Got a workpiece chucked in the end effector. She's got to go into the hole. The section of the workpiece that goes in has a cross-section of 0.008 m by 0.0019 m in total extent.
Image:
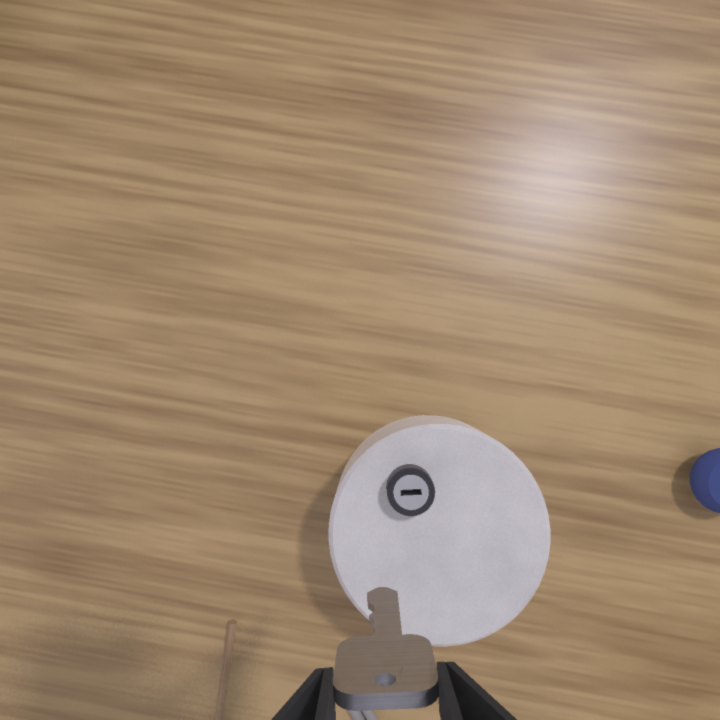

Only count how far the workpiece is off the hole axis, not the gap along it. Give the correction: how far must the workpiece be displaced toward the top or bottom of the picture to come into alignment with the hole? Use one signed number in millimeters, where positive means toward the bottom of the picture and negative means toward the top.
-9.7 mm
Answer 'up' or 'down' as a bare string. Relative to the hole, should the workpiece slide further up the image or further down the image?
up
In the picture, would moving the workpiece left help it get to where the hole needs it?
No
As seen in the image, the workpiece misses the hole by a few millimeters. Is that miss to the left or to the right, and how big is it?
To the left, 12.7 mm
